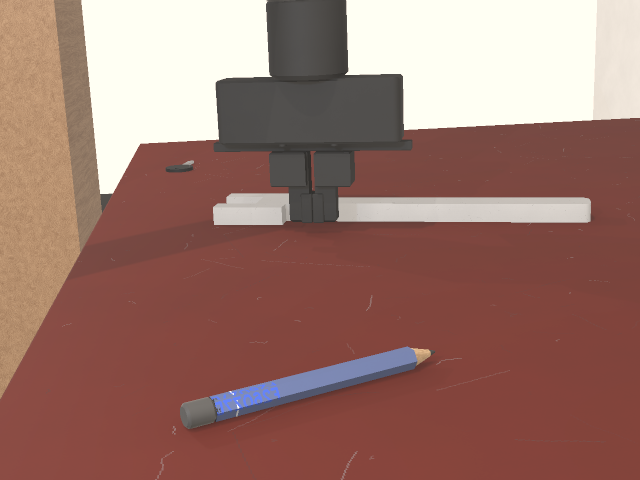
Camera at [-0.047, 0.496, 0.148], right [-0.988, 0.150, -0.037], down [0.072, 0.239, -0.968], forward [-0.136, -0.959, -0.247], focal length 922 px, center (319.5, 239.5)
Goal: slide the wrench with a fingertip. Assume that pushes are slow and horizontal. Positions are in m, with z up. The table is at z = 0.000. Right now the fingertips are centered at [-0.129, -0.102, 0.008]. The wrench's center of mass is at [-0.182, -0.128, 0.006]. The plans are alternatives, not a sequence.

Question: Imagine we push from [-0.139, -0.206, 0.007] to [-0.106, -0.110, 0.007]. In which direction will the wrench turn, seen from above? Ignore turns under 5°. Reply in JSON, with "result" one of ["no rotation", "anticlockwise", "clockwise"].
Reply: {"result": "anticlockwise"}

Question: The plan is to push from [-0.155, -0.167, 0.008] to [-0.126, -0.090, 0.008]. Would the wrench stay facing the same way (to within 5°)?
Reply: No.

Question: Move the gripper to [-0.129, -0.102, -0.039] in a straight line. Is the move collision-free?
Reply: No.

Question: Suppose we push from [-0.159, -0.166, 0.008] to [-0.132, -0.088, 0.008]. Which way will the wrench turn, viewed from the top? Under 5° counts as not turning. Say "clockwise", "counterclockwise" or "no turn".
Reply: counterclockwise

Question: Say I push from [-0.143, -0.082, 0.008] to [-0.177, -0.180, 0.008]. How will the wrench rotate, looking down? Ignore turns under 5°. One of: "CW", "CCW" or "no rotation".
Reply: CW

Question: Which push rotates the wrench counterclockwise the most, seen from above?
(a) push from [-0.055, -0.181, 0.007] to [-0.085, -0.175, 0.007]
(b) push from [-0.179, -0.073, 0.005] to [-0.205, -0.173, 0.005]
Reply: (b)

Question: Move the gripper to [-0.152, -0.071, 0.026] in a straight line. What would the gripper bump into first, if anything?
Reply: Nothing
